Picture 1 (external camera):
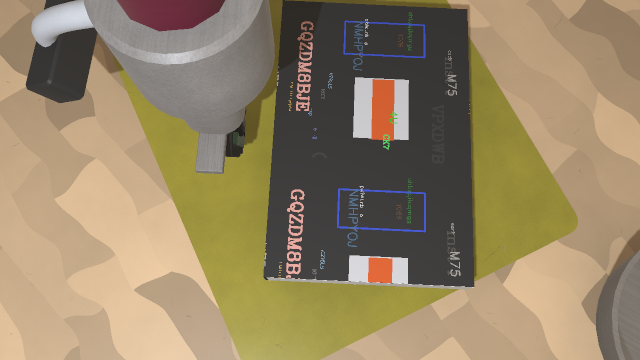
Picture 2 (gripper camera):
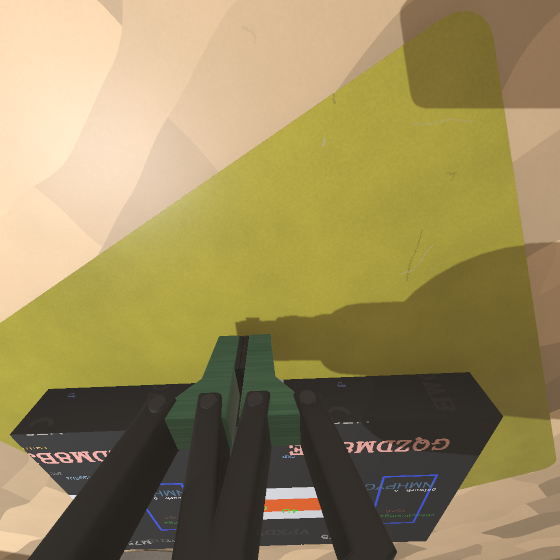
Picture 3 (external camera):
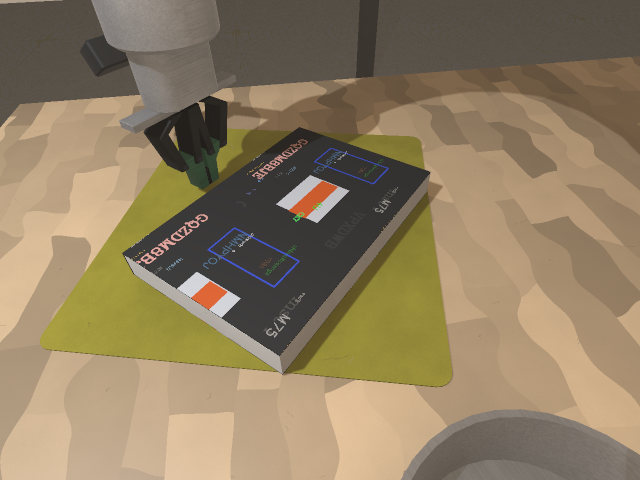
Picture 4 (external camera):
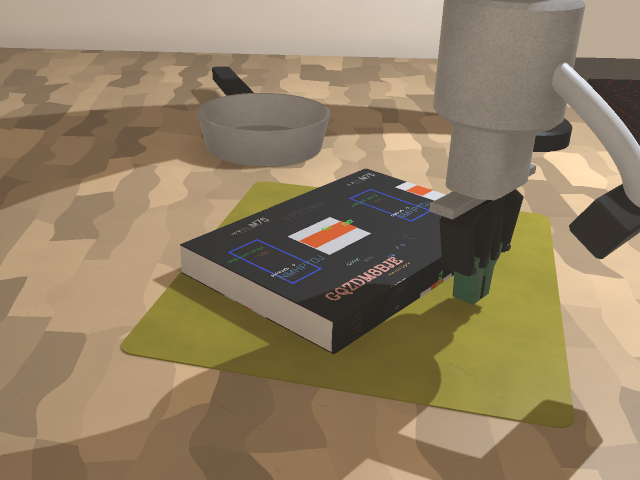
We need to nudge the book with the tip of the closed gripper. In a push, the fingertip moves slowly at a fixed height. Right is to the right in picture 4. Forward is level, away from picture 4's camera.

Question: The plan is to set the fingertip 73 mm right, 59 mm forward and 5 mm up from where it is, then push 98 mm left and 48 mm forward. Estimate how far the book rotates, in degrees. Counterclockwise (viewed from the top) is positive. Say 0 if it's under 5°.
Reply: 24
